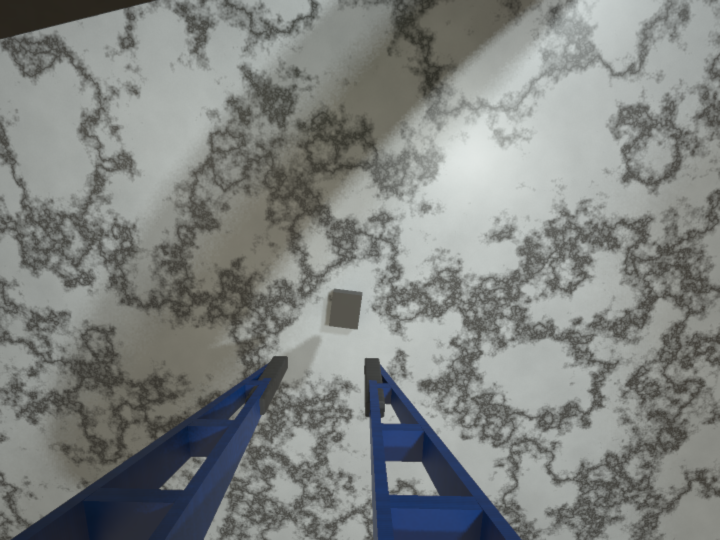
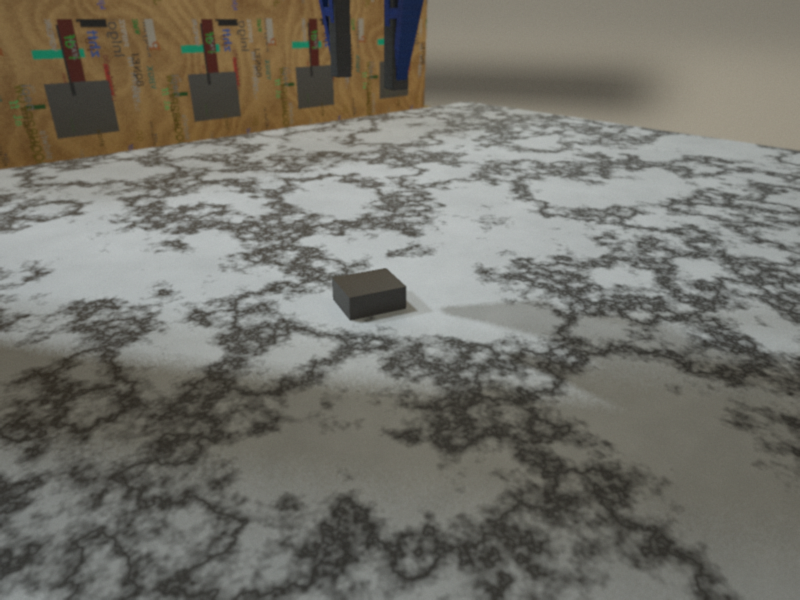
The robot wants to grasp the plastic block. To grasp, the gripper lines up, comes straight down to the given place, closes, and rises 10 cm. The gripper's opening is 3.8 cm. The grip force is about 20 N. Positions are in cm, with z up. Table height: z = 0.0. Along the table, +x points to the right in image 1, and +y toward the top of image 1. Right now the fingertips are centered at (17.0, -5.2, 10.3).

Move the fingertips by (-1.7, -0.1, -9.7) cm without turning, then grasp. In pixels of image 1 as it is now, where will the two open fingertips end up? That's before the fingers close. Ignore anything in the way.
(297, 306) and (343, 307)

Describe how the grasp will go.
A finger hits the plastic block on the way in.

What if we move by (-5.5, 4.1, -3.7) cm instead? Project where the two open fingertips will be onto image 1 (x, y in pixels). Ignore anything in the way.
(209, 268) and (272, 270)

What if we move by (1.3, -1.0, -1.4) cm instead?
(319, 366) and (387, 367)

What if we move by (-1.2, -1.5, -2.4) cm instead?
(278, 365) and (342, 367)

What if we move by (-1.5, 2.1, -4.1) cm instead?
(280, 299) and (340, 300)

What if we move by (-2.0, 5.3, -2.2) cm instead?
(258, 251) and (328, 253)

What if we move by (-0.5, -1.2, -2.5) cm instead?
(291, 359) and (355, 361)

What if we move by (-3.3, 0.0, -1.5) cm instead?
(235, 348) and (303, 350)

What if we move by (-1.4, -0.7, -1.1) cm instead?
(267, 363) and (337, 365)
